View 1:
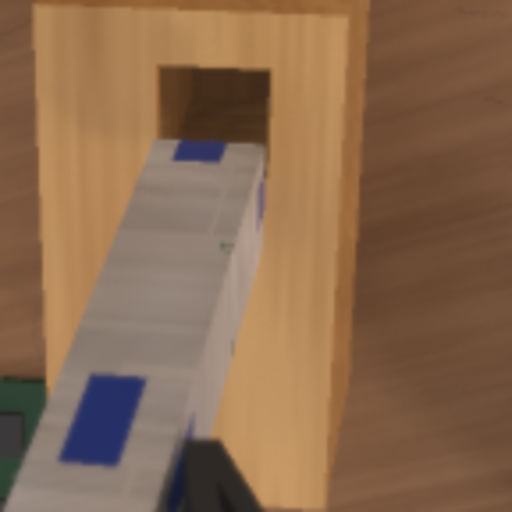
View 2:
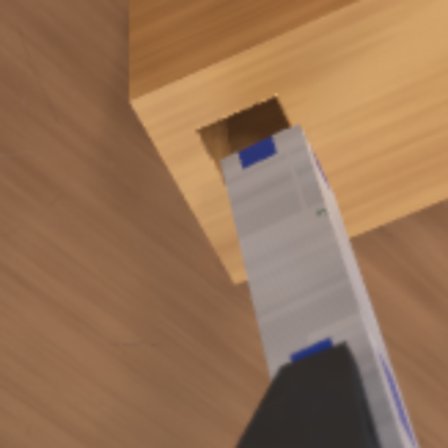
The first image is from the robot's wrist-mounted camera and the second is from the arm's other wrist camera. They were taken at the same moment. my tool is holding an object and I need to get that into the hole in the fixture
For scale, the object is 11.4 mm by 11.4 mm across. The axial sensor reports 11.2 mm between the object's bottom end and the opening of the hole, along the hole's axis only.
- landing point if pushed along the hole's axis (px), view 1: (225,150)
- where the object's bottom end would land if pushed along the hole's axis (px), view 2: (271,132)
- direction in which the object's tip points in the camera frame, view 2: [-0.17, -0.64, 0.75]
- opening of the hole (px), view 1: (213,122)
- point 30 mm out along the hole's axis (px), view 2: (268,272)
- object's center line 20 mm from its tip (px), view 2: (300,256)
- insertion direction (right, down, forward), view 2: [-0.10, -0.66, 0.74]
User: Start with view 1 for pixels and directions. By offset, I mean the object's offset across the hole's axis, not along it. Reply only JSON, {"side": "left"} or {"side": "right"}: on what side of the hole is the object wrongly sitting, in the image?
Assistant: {"side": "right"}
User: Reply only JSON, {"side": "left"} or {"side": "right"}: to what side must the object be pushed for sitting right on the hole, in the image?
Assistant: {"side": "left"}
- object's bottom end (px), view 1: (210,190)
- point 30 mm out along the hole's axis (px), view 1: (167,235)
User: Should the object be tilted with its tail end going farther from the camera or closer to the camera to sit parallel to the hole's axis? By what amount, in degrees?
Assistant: 4° closer
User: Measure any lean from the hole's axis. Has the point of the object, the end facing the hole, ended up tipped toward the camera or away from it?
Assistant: Toward the camera
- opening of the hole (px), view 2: (254,148)
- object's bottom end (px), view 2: (276,174)
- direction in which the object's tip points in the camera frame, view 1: [0.21, -0.58, 0.79]
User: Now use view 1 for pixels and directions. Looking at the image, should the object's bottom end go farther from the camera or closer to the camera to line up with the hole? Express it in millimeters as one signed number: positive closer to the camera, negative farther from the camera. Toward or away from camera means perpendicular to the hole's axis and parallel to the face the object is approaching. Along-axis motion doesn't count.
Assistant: +3
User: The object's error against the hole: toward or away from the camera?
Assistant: Away
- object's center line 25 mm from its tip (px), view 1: (168,312)
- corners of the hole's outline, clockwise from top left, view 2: (196,131), (275,97), (310,166), (233,198)
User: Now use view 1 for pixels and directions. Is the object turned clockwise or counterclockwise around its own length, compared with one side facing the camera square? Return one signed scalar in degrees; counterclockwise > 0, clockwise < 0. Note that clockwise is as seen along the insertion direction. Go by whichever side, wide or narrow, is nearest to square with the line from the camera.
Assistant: +17
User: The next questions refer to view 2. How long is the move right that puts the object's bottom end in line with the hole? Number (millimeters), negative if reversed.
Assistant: -3
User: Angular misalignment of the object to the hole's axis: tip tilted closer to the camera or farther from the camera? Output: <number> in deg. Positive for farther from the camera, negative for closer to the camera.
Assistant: +1
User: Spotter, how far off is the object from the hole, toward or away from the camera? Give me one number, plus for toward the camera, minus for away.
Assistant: +2 mm
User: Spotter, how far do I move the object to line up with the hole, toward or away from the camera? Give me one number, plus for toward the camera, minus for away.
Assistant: -2 mm
